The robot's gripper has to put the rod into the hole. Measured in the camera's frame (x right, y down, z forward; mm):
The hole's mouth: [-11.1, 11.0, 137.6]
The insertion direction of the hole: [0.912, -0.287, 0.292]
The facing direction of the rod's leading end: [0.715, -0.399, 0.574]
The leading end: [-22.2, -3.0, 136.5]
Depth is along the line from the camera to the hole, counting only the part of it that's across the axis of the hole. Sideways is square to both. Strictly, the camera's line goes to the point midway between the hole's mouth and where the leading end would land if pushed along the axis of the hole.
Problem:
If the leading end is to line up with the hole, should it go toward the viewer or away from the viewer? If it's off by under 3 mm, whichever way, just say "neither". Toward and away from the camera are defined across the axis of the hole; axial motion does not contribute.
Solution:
neither
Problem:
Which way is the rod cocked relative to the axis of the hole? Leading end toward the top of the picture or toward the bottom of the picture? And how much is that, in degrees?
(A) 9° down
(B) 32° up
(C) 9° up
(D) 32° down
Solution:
C
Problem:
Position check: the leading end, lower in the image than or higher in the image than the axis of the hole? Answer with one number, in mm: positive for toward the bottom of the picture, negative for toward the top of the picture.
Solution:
-16.7
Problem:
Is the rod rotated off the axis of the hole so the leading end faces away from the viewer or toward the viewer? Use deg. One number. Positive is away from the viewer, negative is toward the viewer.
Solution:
19
